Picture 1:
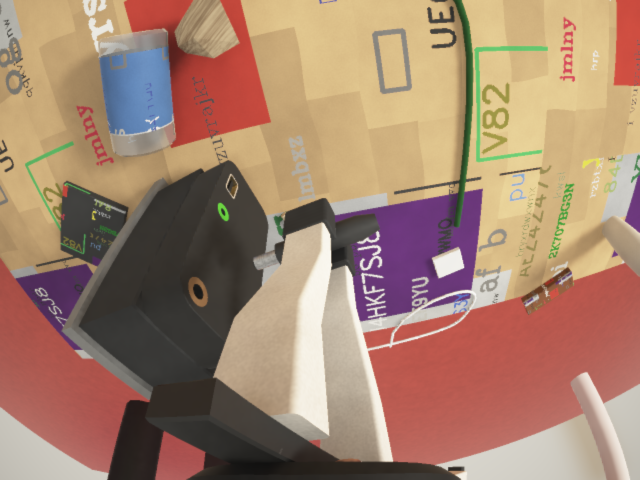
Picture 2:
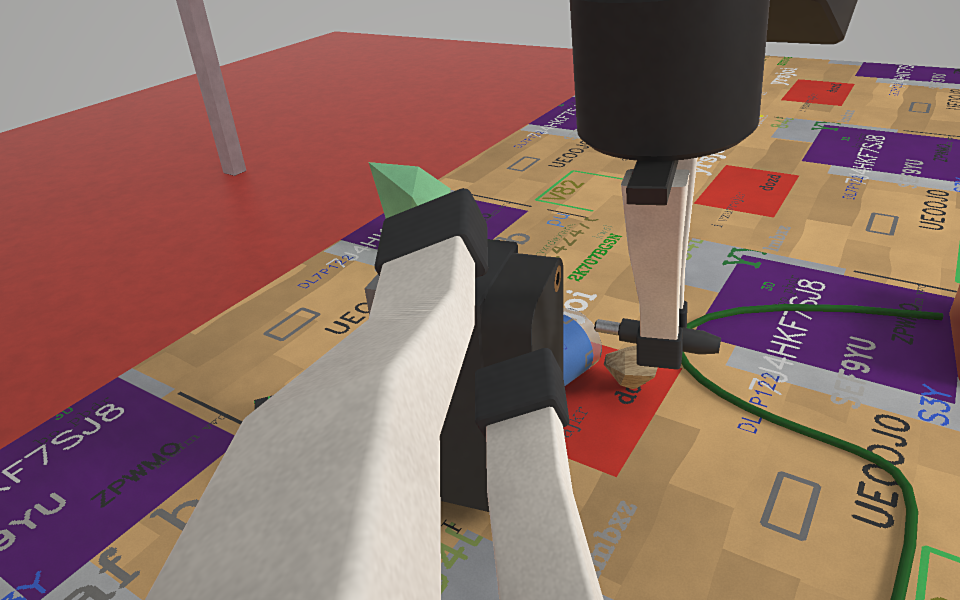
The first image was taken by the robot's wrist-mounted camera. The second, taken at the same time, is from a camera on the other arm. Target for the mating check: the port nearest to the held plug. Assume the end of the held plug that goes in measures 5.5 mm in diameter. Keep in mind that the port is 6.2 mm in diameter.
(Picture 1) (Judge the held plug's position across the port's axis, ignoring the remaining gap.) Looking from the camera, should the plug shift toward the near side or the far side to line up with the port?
Near side
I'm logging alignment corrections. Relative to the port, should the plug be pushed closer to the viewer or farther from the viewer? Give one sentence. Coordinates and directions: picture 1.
It should be pushed closer to the viewer.
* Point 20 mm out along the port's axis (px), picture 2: (604,284)
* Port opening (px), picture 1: (198,291)
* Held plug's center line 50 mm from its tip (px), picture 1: (377,221)
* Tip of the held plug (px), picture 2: (595,325)
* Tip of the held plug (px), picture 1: (254,264)
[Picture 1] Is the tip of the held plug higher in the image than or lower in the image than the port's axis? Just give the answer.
Higher
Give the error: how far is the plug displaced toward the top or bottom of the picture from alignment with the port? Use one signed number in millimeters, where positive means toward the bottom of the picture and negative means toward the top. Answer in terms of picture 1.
-2 mm
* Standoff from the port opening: 18 mm
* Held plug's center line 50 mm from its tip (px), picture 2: (719,345)
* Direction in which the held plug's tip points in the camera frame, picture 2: [-0.93, -0.15, 0.34]
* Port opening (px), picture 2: (557,278)
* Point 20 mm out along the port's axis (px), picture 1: (243,274)
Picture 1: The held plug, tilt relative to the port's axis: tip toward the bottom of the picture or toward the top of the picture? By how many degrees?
Up, 2°
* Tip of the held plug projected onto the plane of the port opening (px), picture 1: (217,278)
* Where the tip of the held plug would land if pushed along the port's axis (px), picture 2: (553,319)
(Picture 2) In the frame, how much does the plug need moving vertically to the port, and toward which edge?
17 mm, toward the top edge
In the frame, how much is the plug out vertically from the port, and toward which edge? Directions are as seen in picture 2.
17 mm, toward the bottom edge
